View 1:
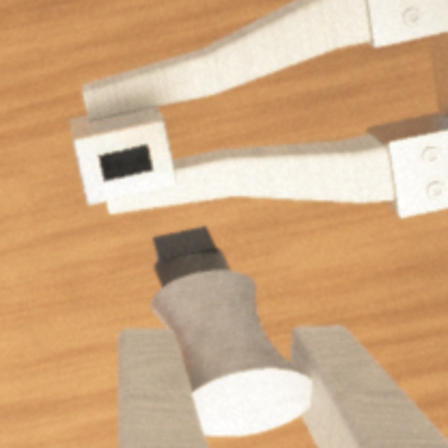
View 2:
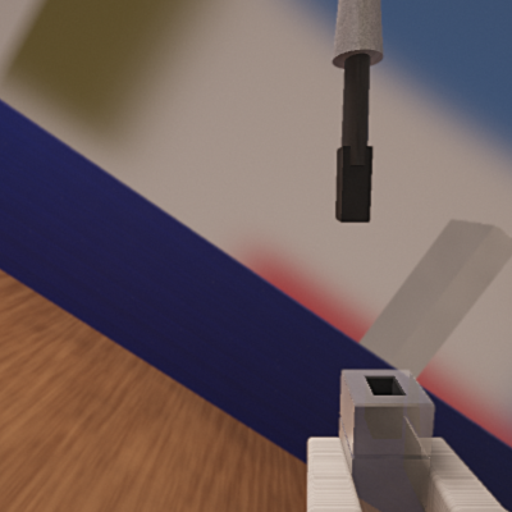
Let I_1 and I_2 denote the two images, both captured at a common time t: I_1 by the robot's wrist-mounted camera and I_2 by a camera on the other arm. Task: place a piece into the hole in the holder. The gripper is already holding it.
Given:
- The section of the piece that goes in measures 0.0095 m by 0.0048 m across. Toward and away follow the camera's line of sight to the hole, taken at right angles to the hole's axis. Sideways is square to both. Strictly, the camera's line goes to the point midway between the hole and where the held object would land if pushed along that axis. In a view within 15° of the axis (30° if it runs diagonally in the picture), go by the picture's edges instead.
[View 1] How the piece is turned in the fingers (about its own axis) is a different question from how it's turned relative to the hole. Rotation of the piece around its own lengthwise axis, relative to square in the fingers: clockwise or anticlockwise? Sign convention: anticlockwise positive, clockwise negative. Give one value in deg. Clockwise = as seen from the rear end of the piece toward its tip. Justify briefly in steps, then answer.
Across its tip, its midline runs from [156, 248] to [206, 237]
Square in the fingers, that would run from [155, 243] to [206, 242]
So it's rolled about 12° anticlockwise
Answer: 12

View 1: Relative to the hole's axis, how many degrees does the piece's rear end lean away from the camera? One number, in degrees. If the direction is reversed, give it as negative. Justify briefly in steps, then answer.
If it were straight, the piece would be seen about 20° from end-on
It's seen about 20° from end-on
Its rear end leans 20 - 20 = 0°
Answer: 0

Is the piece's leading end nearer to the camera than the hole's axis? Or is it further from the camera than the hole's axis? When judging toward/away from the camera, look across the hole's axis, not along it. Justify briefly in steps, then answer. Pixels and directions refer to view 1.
View 1: tip at [181, 243], hole at [125, 163]
View 2: tip at [351, 221], hole at [384, 385]
Let g be the gap along the axis, d the offset away from view 1's camera, and s the offset to the right in view 1
s ≈ 4.1 mm
In view 1 it looks 16.7 mm out along the axis: 0.25 g + 0.97 d - 0.04 s = 16.7
In view 2 it looks 27.8 mm out along the axis: 0.94 g - 0.13 d - 0.32 s = 27.8
Solving: g = 32.2 mm, d = 9.1 mm
Answer: Further

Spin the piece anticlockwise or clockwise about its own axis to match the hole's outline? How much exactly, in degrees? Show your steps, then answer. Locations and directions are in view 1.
Across its tip, its midline runs from [156, 248] to [206, 237]
Matched to the hole, that would run from [156, 248] to [206, 237]
So it's rolled about 0°
Answer: 0 deg
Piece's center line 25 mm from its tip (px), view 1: [203, 295]
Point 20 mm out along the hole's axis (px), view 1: [134, 187]
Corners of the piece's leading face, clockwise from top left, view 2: [336, 219], [361, 219], [369, 222], [341, 223]
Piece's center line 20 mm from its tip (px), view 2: [355, 97]
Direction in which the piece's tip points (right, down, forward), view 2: [0.00, 0.97, 0.25]
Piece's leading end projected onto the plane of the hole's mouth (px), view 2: [345, 395]
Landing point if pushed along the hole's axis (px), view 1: [160, 195]
